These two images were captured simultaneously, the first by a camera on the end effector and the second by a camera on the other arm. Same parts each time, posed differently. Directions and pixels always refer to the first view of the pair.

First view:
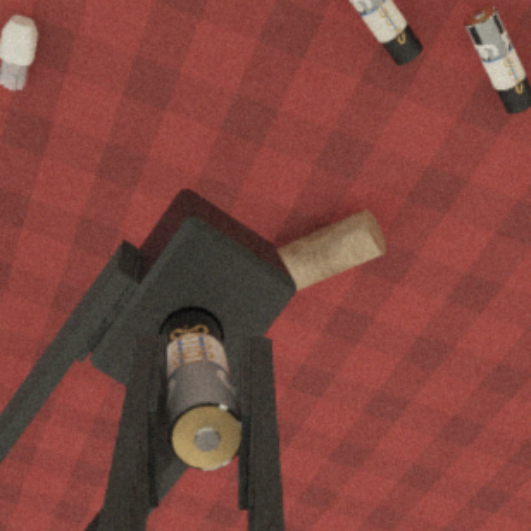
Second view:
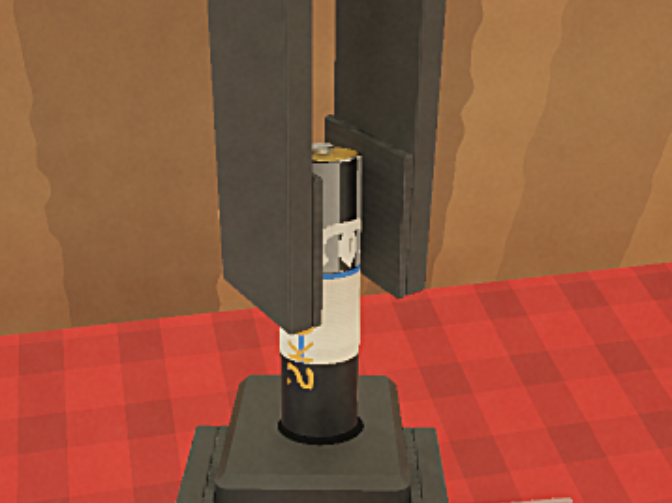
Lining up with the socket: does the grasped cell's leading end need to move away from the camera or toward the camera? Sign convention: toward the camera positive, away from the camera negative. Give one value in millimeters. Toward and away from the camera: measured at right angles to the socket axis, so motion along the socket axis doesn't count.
-0.2

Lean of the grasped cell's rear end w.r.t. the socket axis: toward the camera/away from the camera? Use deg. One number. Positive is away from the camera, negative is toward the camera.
0

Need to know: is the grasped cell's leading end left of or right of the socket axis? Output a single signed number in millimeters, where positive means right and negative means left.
-0.2

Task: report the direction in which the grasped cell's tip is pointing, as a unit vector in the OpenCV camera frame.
[-0.07, -0.27, 0.96]

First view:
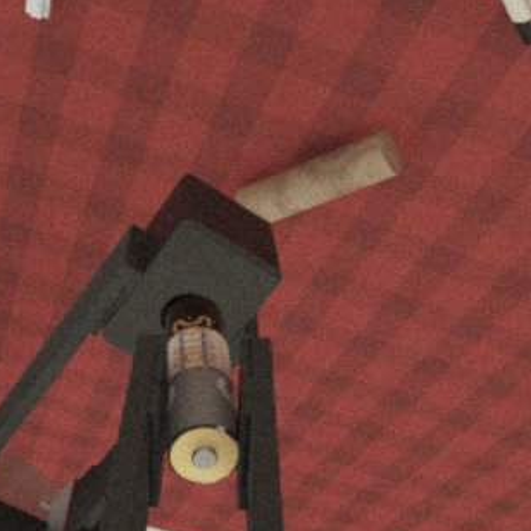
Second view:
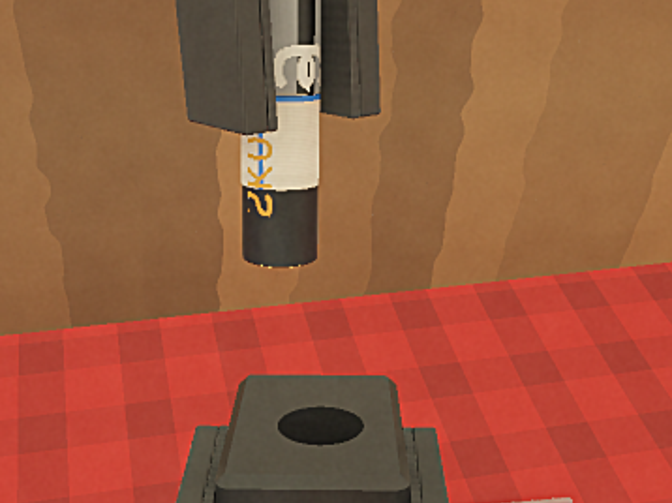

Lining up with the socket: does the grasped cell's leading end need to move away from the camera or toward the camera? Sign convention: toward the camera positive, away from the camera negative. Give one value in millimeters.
-16.3

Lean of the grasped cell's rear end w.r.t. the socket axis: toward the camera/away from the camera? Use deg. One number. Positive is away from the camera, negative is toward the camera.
0

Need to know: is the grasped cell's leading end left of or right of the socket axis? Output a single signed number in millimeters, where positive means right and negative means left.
1.5

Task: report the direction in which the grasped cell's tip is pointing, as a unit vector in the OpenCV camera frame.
[-0.04, -0.43, 0.90]

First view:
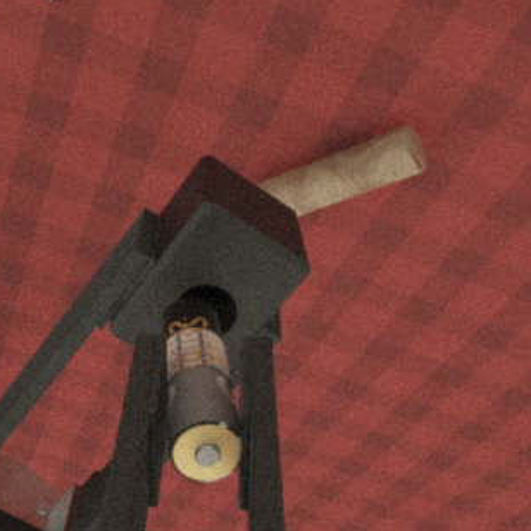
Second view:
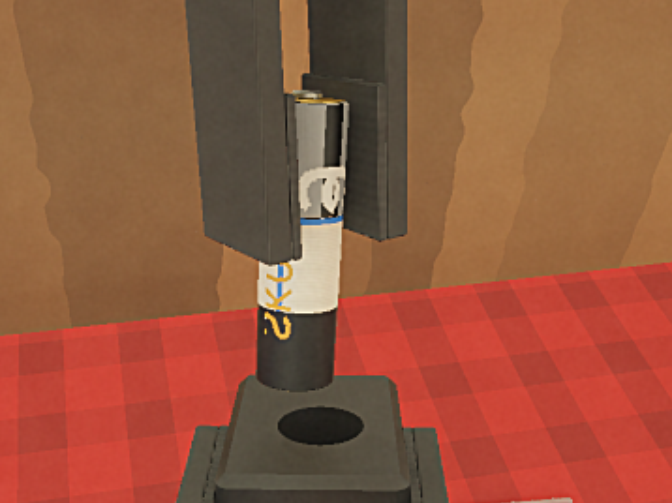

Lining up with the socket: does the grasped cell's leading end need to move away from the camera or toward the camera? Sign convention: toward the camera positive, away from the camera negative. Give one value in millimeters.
-2.5

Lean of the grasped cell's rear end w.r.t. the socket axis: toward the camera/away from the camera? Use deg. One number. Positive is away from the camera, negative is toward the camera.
-2

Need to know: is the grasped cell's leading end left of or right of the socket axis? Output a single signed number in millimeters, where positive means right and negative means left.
-4.1

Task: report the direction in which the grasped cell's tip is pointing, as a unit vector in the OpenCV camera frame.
[-0.08, -0.41, 0.91]
